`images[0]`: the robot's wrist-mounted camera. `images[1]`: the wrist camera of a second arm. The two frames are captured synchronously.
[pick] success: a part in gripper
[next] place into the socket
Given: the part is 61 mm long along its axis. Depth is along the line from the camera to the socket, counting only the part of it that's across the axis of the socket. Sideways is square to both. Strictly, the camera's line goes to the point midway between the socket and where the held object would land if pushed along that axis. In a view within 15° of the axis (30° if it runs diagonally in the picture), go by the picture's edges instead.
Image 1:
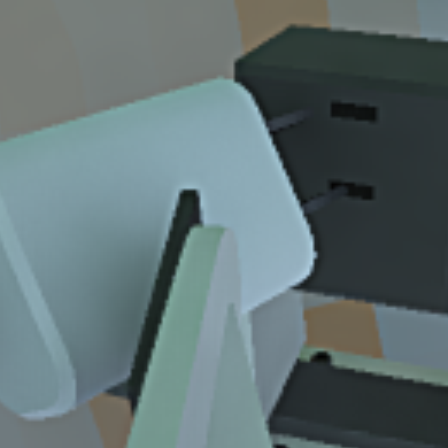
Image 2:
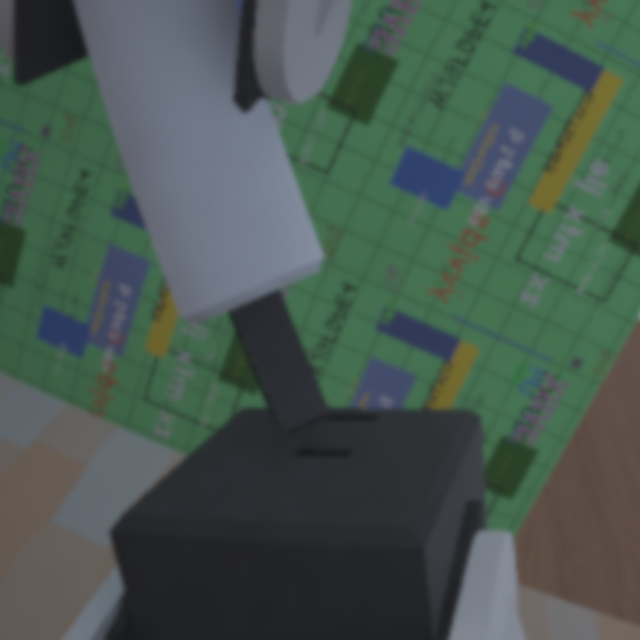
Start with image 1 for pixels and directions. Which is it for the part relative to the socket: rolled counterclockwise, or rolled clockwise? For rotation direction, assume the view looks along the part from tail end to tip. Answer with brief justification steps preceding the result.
Across its tip, its midline runs from (298, 112) to (335, 198)
Matched to the socket, that would run from (318, 110) to (315, 199)
So it's rolled about 32° counterclockwise
So: Counterclockwise
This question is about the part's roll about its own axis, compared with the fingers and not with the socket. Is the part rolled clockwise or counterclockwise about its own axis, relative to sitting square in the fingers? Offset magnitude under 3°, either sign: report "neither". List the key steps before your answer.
Across its tip, its midline runs from (298, 112) to (335, 198)
Square in the fingers, that would run from (316, 110) to (317, 199)
So it's rolled about 29° counterclockwise
So: Counterclockwise
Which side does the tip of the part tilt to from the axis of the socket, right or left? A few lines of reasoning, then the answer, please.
Tip at (316, 155)
50 mm back along its center line: (59, 263)
If it were straight, that would be at (174, 310)
The difference has a component of 126.3 px left
At about 7.88 px/mm, that's 126.3 / 7.88 = 16.0 mm
Its tail end leans asin(16.0 / 50) = 19° that way, so its tip points right
So: Right
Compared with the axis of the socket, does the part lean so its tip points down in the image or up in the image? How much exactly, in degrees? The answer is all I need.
Down, 2°
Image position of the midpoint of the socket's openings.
(352, 151)
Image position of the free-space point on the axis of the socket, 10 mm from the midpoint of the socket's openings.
(333, 174)
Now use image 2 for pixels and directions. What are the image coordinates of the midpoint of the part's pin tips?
(300, 418)
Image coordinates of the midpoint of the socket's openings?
(338, 434)
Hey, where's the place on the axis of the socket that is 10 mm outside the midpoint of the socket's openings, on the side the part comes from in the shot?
(331, 359)
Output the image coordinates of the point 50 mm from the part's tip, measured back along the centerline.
(166, 60)
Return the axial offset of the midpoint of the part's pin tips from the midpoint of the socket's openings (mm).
2.3 mm
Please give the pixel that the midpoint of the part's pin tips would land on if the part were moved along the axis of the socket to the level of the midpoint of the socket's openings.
(302, 434)
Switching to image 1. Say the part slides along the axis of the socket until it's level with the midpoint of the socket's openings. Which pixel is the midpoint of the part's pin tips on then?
(321, 150)
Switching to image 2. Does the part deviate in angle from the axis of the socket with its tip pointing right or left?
Right
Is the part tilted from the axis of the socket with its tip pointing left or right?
Right
